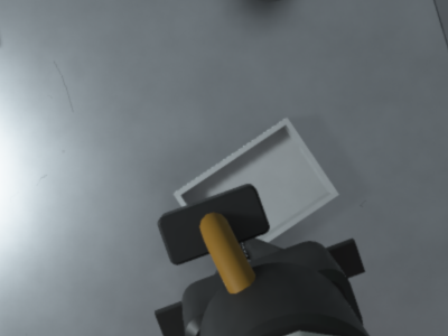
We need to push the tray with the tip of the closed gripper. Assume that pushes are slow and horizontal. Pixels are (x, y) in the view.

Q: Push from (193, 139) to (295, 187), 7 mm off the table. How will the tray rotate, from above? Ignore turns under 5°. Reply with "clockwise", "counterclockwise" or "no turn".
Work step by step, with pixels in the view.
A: In the view, it goes mostly right.
The center of mass is at (254, 193).
The push's line passes above the center of mass.
Pushing right, above the center of mass, turns it clockwise.
Answer: clockwise
